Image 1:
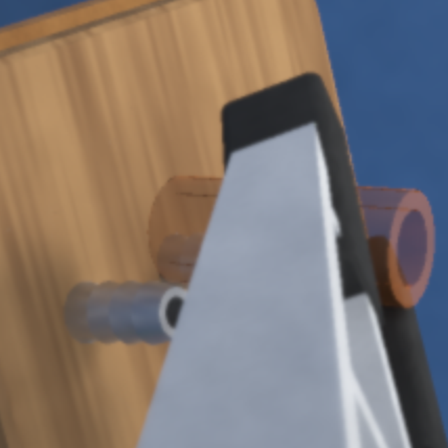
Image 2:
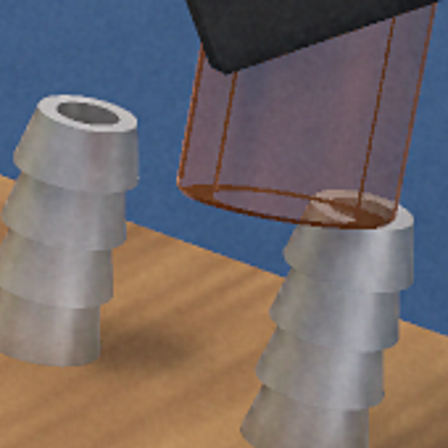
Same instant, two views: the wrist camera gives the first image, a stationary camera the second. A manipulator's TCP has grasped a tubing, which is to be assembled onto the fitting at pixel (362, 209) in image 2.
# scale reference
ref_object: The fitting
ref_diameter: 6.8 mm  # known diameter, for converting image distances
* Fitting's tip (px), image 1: (176, 312)
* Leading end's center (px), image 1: (175, 228)
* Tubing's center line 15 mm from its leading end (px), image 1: (309, 239)
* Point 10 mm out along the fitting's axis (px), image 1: (253, 313)
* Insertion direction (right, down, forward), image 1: [-0.76, 0.06, 0.65]
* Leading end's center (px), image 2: (284, 206)
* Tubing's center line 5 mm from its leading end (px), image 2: (303, 105)
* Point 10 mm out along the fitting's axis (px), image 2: (409, 23)
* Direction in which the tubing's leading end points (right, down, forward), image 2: [-0.13, 0.95, 0.27]
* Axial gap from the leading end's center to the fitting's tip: 2.0 mm
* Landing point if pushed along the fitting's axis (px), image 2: (275, 244)
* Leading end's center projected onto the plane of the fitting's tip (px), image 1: (160, 229)
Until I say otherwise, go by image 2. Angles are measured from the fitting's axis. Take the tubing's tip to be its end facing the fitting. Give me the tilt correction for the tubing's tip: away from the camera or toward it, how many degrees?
Away from the camera, 11°
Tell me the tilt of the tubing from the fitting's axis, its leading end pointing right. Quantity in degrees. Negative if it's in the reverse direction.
3
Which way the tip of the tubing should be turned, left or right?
It should be turned to the left.
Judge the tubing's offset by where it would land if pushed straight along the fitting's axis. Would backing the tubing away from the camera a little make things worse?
No
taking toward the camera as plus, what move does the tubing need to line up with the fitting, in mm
-8.0 mm
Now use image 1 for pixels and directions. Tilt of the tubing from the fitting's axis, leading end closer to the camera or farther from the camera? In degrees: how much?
9° closer
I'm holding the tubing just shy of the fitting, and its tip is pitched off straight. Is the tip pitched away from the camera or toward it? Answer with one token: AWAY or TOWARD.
TOWARD
